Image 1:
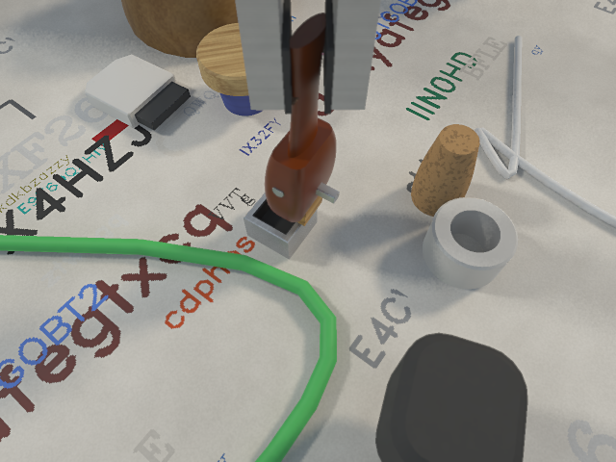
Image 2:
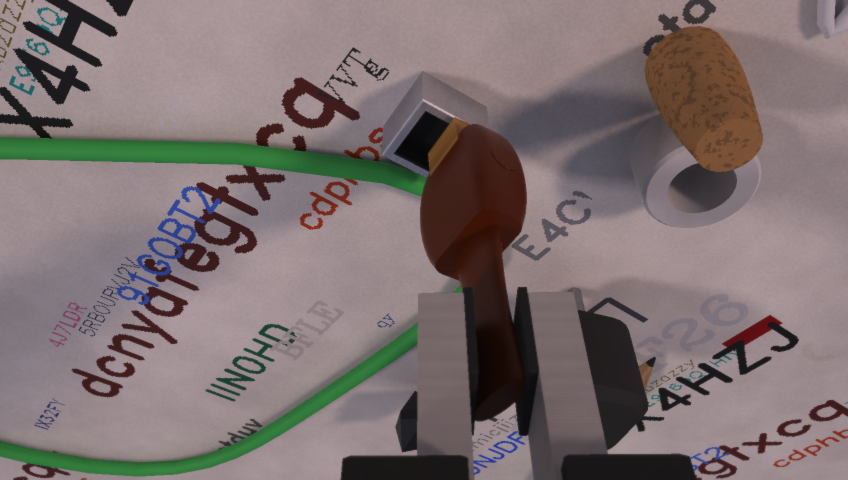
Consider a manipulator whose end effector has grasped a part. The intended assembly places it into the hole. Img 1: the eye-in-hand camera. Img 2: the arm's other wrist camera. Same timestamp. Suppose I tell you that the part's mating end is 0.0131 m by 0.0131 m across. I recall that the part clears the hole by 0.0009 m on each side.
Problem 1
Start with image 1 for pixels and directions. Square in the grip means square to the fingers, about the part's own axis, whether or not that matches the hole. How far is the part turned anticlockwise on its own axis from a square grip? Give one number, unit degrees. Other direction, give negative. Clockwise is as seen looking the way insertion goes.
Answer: -31
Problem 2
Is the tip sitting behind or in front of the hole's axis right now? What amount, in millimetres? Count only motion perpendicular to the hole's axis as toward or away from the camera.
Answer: Behind, 0.6 mm
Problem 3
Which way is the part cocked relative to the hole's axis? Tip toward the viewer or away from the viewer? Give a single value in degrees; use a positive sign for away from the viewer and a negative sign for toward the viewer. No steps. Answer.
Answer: 1
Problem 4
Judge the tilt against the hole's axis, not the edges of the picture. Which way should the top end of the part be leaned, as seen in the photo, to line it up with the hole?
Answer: Left
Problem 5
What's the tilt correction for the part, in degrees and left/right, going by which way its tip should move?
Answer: 3° right
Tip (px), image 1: [298, 207]
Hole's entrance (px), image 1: [280, 210]
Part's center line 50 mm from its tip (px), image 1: [304, 114]
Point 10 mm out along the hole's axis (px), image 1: [279, 195]
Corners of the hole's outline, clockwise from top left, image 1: [275, 189], [306, 205], [285, 233], [253, 215]
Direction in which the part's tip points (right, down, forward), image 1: [-0.05, 0.49, 0.87]
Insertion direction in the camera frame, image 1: [0.01, 0.51, 0.86]
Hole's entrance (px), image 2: [434, 146]
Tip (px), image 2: [462, 143]
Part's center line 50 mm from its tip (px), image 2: [483, 286]
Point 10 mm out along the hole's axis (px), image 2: [435, 169]
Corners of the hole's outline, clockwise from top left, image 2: [426, 113], [473, 139], [442, 176], [396, 153]
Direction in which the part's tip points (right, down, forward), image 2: [-0.05, -0.70, 0.71]
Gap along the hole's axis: 0.6 mm
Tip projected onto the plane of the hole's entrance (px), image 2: [461, 142]
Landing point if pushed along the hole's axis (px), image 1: [298, 207]
